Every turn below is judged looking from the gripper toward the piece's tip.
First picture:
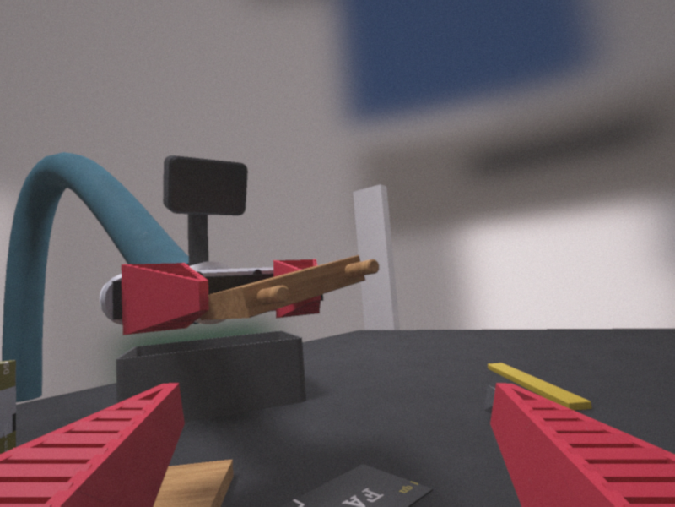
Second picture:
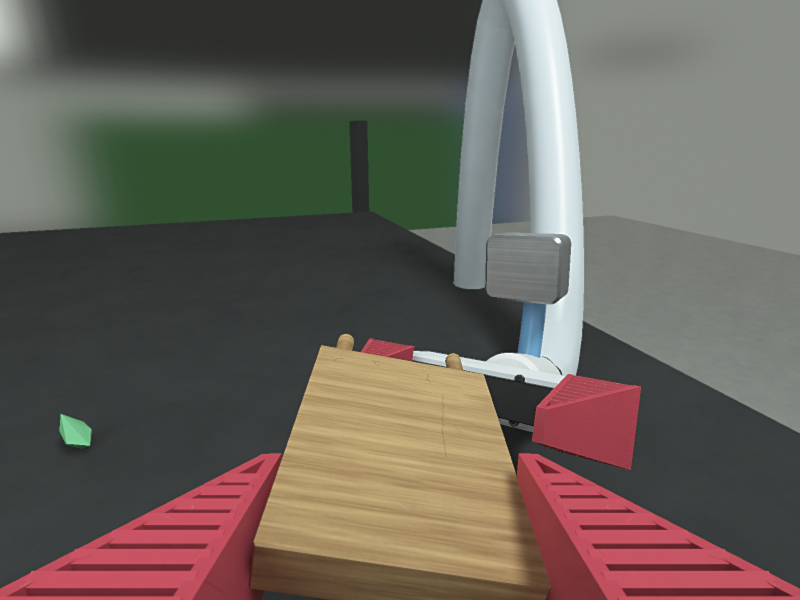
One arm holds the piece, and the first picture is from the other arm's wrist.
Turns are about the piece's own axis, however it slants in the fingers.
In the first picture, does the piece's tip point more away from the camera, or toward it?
toward
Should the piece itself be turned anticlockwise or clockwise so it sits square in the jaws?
anticlockwise
